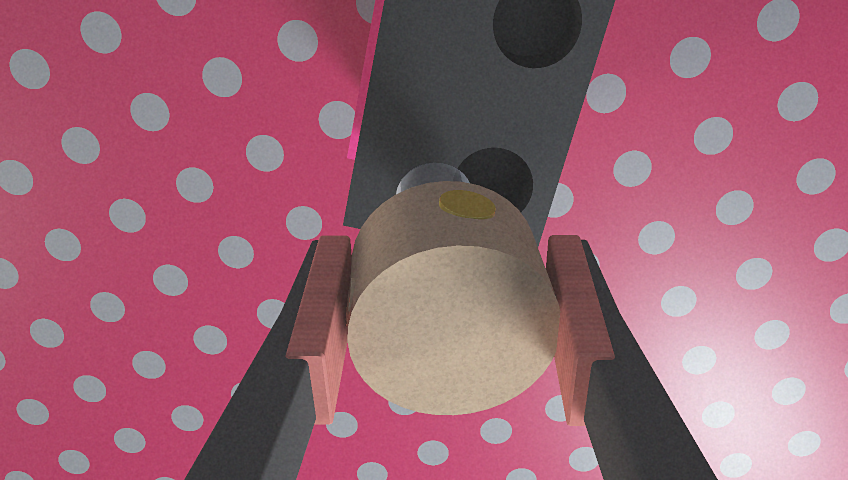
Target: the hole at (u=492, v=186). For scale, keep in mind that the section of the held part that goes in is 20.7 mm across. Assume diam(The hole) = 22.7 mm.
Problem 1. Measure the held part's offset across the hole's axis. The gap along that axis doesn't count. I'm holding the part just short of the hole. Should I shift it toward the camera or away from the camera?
I should shift it away from the camera.
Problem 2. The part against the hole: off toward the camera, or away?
toward the camera
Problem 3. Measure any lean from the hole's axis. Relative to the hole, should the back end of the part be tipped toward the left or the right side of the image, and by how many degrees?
Toward the left side, 4 degrees
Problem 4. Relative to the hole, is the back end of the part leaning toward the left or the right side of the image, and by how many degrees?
Toward the right side, 4 degrees
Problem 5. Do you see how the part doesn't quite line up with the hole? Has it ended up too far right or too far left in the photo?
It's ended up too far left.
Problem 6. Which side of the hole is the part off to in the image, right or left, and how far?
Left, 16.3 mm
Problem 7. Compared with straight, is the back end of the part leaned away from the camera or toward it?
Away from the camera
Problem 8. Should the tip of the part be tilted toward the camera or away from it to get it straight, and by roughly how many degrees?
Away from the camera, 8°
